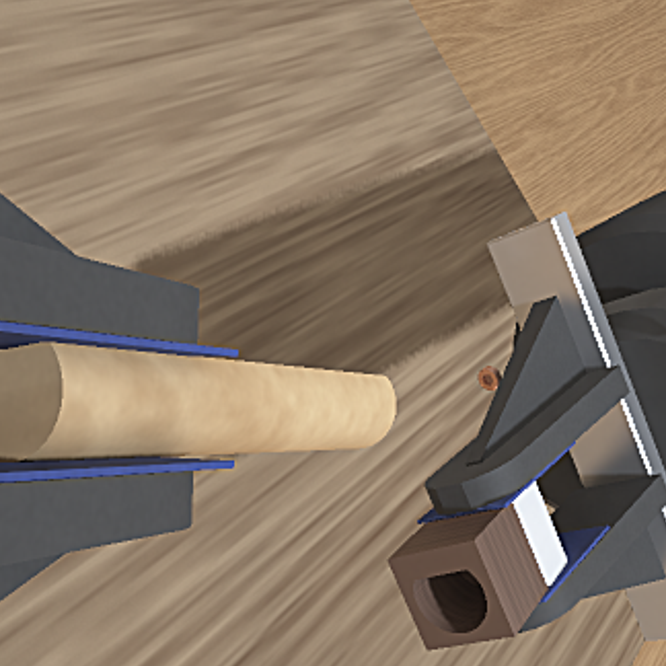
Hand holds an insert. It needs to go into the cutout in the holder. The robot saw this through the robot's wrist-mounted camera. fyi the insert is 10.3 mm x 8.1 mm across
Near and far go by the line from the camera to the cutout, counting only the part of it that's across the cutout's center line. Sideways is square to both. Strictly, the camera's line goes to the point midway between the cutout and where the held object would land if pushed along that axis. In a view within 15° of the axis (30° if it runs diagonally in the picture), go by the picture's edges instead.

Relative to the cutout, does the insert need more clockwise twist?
No.

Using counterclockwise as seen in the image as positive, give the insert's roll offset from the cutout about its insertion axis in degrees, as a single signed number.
-8.7

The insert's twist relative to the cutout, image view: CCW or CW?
CW

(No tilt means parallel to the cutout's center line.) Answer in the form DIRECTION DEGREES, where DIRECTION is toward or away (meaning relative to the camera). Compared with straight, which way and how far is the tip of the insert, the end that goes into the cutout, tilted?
away 15.7

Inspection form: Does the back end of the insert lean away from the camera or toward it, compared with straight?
The back end leans 15.7° toward the camera.

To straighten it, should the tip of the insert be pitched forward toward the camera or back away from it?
The tip should be pitched forward toward the camera.

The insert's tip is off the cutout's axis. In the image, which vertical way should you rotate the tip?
Up

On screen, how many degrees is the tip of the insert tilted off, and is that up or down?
13.5°, down

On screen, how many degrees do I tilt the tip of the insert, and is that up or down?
13.5°, up

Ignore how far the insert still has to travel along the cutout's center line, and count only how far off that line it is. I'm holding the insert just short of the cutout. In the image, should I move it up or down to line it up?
down

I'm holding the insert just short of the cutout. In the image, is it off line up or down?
up

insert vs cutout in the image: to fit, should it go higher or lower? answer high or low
low

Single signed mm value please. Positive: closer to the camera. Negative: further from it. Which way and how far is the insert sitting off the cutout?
23.3

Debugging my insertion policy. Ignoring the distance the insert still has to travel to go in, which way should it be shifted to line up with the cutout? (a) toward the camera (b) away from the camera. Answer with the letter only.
b
